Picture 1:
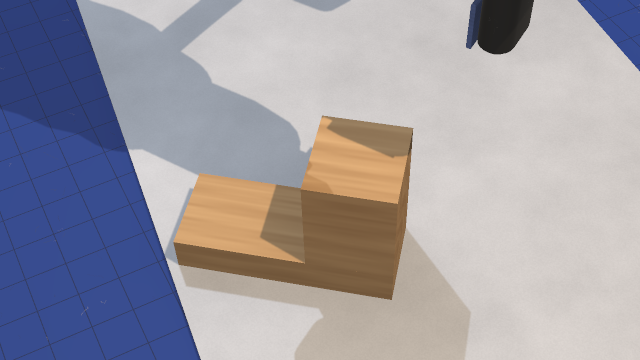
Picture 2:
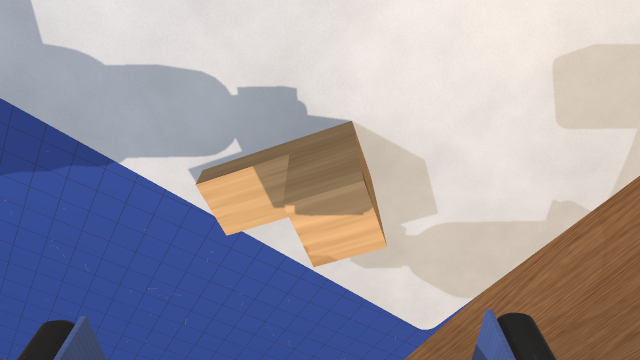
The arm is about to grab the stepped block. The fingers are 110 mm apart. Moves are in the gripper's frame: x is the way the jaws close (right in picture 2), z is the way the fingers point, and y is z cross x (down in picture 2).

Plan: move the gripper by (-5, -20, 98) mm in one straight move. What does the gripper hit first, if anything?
Nothing

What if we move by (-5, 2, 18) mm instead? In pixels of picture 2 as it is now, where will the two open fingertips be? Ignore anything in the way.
(111, 300) and (441, 294)

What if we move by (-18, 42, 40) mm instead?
(130, 325) and (384, 321)

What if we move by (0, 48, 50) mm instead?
(181, 316) and (420, 312)

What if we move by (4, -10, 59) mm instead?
(169, 201) and (441, 196)
